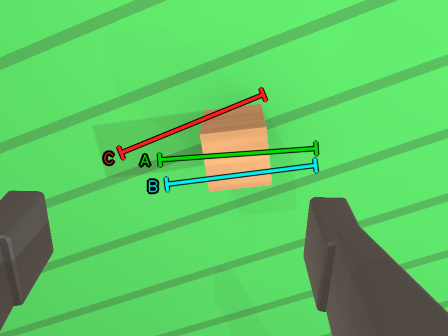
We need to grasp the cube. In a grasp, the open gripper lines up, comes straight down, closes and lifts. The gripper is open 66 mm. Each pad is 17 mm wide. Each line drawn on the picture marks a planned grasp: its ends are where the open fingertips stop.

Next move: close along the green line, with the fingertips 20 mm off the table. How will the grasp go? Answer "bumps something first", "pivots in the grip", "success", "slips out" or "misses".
success
